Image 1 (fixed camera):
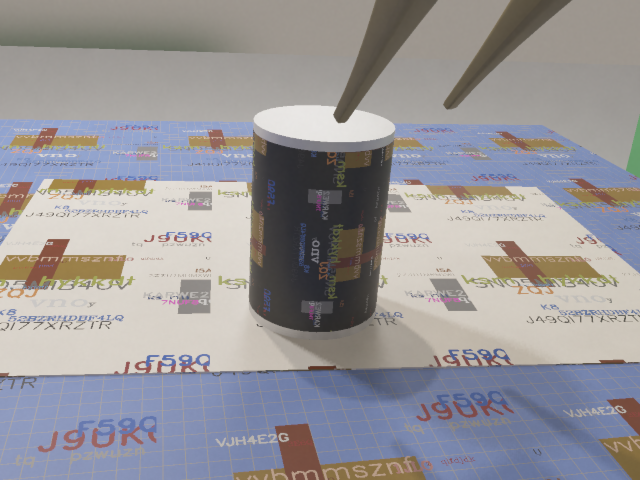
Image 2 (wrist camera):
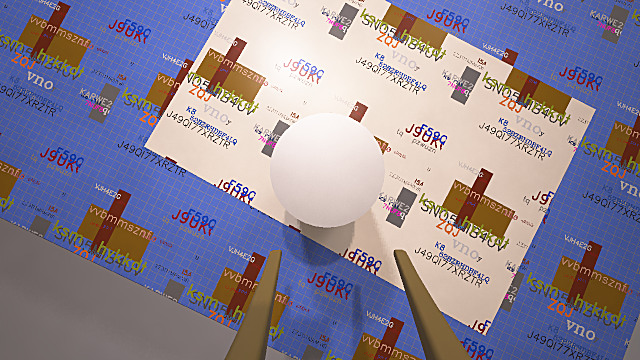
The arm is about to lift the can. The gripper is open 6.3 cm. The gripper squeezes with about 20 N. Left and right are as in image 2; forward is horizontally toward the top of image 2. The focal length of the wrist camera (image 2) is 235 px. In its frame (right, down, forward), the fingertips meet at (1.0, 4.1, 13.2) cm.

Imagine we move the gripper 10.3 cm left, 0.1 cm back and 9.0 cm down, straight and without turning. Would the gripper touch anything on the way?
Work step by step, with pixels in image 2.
Path of the gripper's tip: (337, 252) to (221, 229)
Height above the table: 12.6 cm to 3.6 cm
Nothing is in the way.
Answer: No.

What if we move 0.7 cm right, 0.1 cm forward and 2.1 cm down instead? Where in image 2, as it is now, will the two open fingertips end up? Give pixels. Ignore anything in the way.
(297, 243) and (394, 243)

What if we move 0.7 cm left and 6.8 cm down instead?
(286, 232) and (360, 231)

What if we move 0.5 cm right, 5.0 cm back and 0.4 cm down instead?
(289, 340) and (401, 340)

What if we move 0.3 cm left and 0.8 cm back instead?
(275, 267) and (388, 267)
